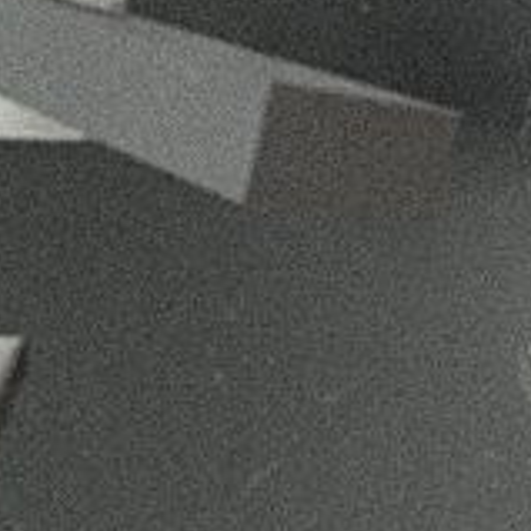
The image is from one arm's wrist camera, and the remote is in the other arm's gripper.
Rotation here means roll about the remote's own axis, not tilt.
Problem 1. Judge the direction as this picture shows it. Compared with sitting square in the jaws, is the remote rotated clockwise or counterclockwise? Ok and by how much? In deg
2° clockwise
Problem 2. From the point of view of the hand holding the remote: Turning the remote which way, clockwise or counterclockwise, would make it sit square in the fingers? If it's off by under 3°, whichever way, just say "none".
none
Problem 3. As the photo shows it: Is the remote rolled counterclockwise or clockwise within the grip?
clockwise
